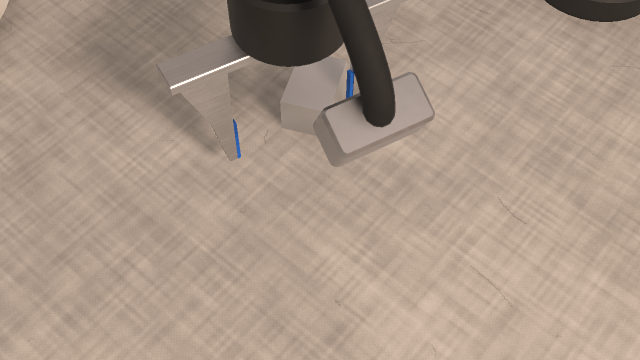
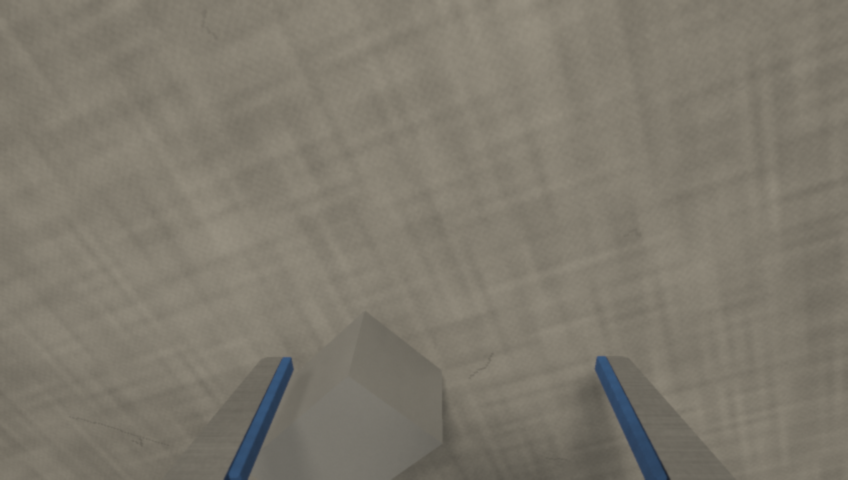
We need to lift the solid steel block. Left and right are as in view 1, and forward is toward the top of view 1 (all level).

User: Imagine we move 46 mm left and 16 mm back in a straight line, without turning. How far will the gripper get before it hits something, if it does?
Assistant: About 9 mm
